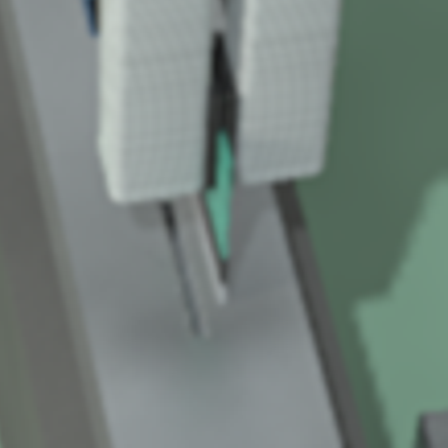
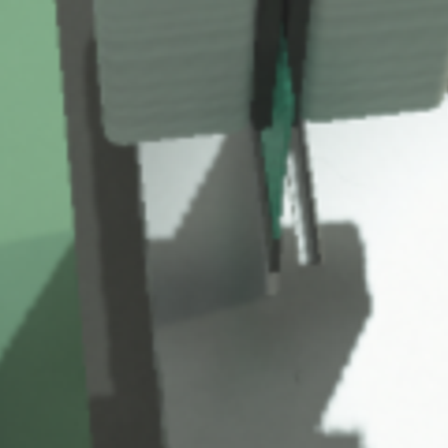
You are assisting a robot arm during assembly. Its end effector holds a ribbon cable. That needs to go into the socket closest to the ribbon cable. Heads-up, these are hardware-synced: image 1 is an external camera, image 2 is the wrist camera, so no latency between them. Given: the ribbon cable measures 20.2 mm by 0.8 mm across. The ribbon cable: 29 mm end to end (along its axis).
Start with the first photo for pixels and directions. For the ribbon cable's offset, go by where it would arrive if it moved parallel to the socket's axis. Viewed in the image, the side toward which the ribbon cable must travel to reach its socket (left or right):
Left

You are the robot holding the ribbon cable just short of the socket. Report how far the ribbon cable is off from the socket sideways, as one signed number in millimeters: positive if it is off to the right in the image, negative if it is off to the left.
+2.8 mm

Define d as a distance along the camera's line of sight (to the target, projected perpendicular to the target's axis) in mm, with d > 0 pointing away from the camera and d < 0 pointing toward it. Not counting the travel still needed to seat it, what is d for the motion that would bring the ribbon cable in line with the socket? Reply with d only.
-4.2

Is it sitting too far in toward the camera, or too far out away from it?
Too far out away from it

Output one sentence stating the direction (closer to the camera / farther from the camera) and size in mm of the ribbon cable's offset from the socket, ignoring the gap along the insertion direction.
The ribbon cable is 4.2 mm farther from the camera.
